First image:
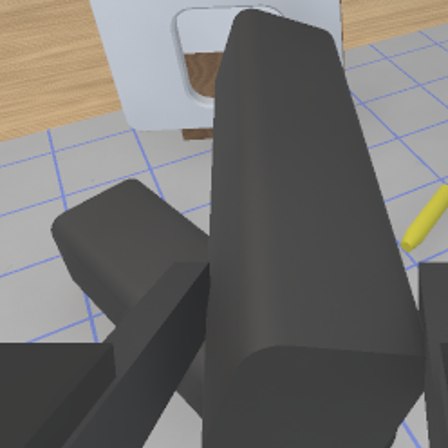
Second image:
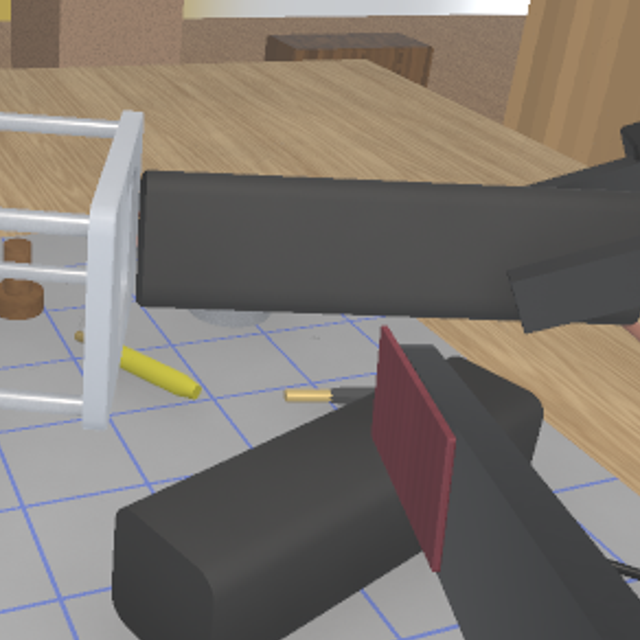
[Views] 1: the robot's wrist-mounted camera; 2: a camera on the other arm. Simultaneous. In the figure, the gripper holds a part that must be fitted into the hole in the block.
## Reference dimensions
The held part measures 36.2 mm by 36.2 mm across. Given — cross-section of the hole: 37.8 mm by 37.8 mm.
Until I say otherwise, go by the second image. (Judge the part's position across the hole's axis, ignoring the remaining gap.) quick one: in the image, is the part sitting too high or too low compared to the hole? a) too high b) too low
a
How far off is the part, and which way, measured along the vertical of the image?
4 mm toward the top
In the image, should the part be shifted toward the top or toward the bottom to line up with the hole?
Toward the bottom
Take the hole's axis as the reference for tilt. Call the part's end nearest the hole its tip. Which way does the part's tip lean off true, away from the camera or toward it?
Toward
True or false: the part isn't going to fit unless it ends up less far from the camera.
True
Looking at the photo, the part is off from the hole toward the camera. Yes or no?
No
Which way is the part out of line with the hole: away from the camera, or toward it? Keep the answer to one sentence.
It is out of line away from the camera.
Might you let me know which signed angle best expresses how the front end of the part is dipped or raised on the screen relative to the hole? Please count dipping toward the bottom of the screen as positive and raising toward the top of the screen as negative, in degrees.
+2°
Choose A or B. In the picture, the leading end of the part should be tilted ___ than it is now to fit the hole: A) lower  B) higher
B
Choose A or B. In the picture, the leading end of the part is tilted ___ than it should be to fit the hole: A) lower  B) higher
A
